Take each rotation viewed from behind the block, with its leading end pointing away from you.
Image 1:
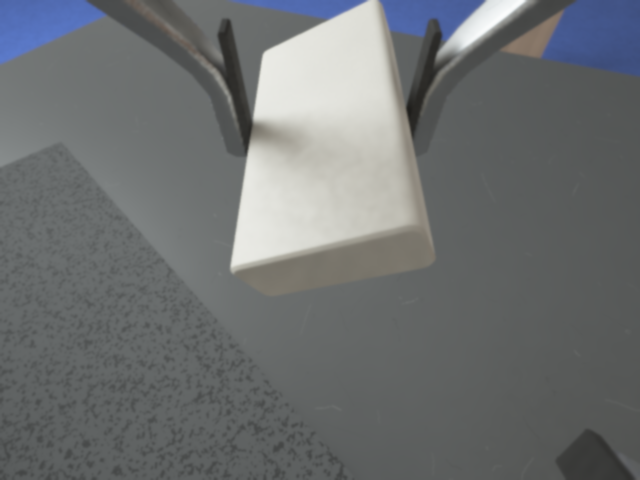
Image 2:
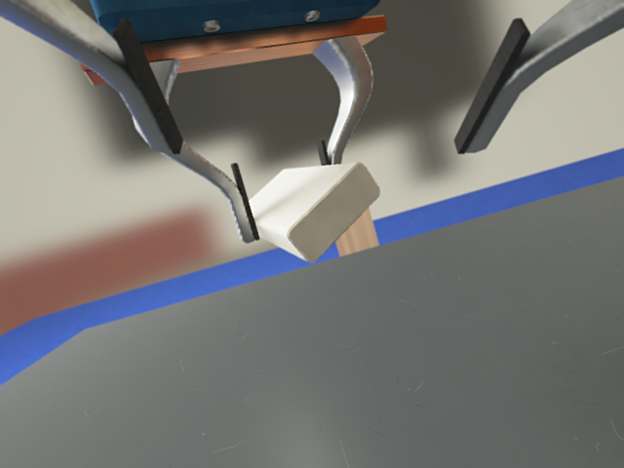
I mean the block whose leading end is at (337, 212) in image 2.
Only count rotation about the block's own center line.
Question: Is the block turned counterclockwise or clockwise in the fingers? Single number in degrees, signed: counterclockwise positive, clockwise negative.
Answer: -25
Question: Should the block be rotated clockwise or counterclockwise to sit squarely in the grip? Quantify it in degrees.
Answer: Counterclockwise, 25°
